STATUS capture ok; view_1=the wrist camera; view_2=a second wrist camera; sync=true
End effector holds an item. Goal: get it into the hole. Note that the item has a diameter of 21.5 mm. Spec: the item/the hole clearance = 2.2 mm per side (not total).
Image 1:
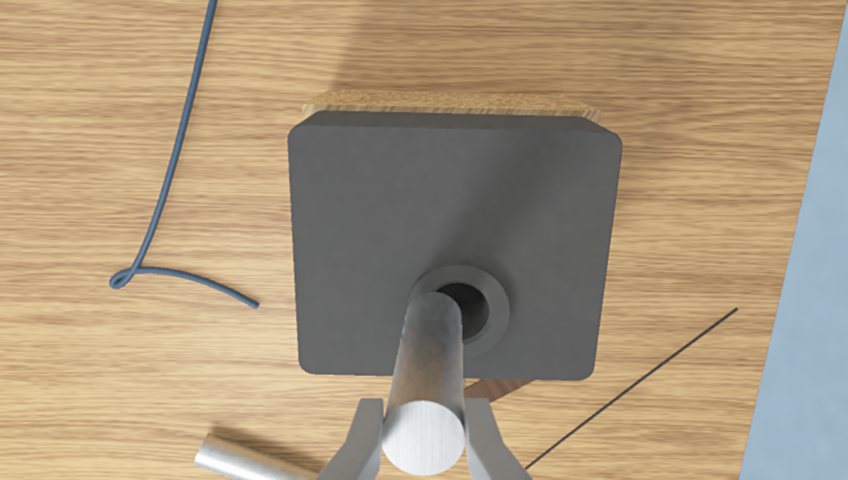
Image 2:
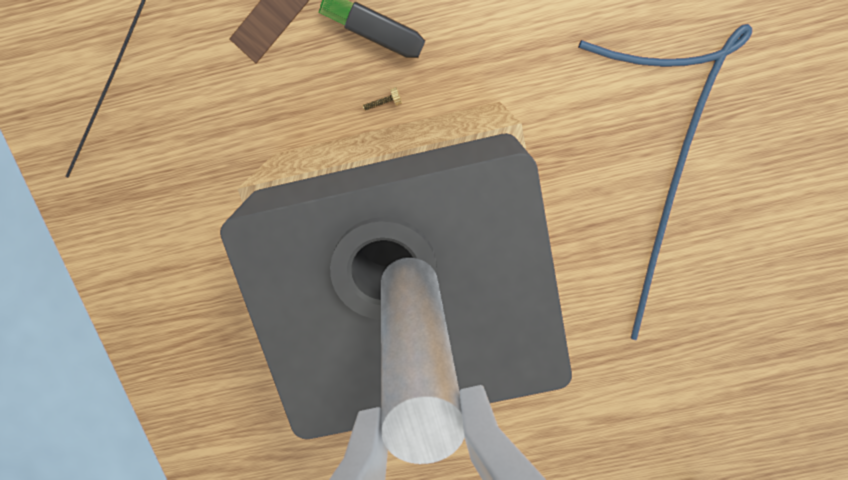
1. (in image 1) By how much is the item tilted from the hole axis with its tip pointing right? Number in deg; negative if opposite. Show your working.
Tip at [433, 318]
50 mm back along its center line: [428, 380]
If it were straight, that would be at [434, 390]
The difference has a component of 6.0 px left
At about 3.26 px/mm, that's 6.0 / 3.26 = 1.8 mm
Its back end leans asin(1.8 / 50) = 2° that way, so its tip points right
So: 2
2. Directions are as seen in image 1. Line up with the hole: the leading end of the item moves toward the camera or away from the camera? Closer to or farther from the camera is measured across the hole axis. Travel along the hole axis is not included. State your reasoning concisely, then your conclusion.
Image 1: tip at [433, 318], hole at [457, 313]
Image 2: tip at [409, 283], hole at [383, 272]
Let g be the gap along the axis, d the offset away from image 1's camera, and s the offset to the right in image 1
s ≈ -9.6 mm
In image 1 it looks 0.9 mm out along the axis: 0.44 g + 0.9 d + 0.04 s = 0.9
In image 2 it looks 3.0 mm out along the axis: 0.4 g - 0.82 d + 0.4 s = 3.0
Solving: g = 10.0 mm, d = -3.5 mm
So: away
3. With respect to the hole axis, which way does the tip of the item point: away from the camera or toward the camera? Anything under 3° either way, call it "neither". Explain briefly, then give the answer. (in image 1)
Tip at [433, 318]
50 mm back along its center line: [428, 380]
If it were straight, that would be at [434, 390]
The difference has a component of 10.1 px toward the camera
At about 2.84 px/mm, that's 10.1 / 2.84 = 3.6 mm
Its back end leans asin(3.6 / 50) = 4° that way, so its tip points away from the camera
So: away
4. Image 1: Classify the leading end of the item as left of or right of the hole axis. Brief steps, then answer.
Tip at [433, 318], hole at [457, 313]
Gap along the axis ≈ 10.1 mm
Pushed straight in, it lands at [433, 307]
Its miss has a component of 23.8 px left
Scale that way ≈ 2.48 px/mm
Offset = 23.8 / 2.48 = 9.6 mm
So: left
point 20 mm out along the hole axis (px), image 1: [460, 337]
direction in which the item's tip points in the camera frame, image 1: [0.05, -0.25, 0.97]
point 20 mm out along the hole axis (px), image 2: [380, 294]
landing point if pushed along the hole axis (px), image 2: [409, 273]
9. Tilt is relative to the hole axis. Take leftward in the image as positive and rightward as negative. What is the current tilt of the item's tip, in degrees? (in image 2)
4°
